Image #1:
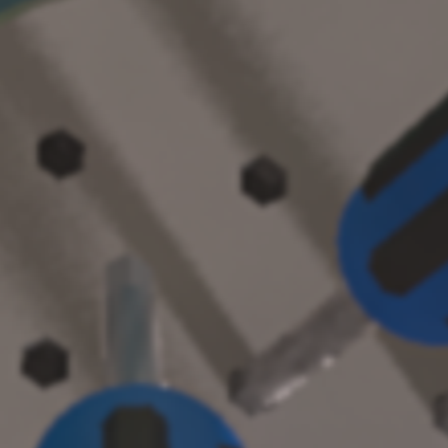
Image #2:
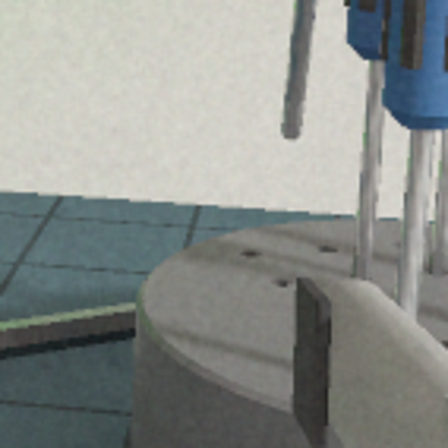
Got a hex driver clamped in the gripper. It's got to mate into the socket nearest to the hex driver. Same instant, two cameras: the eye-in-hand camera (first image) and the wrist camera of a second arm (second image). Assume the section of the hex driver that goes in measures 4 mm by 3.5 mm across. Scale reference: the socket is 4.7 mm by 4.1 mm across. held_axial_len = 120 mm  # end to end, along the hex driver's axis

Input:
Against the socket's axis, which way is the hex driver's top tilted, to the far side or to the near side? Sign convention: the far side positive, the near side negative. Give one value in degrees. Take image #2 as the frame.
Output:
-30
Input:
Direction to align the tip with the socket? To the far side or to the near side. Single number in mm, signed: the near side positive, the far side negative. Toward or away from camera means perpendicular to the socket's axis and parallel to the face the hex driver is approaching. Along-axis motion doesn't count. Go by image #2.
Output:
0.0
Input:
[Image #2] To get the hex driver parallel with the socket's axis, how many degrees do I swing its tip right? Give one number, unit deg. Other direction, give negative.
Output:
+2
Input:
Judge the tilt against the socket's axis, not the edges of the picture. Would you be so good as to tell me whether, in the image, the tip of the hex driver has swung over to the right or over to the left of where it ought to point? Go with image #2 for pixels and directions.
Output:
It has swung 2° over to the left.
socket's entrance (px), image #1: (45,362)
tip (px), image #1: (127,277)
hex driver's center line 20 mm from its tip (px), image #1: (131,347)
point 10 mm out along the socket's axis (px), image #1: (70,337)
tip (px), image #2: (290,134)
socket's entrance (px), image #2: (280,282)
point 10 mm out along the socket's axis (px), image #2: (284,235)
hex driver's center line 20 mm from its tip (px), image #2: (299,56)
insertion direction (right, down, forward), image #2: [-0.02, 0.95, 0.30]
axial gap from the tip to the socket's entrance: 30.6 mm
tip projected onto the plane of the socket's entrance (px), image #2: (280,282)
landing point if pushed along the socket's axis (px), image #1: (45,362)
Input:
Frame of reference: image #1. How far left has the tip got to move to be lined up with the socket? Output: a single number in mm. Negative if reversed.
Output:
0.0
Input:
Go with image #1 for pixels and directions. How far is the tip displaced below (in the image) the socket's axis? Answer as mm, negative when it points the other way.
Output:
0.0
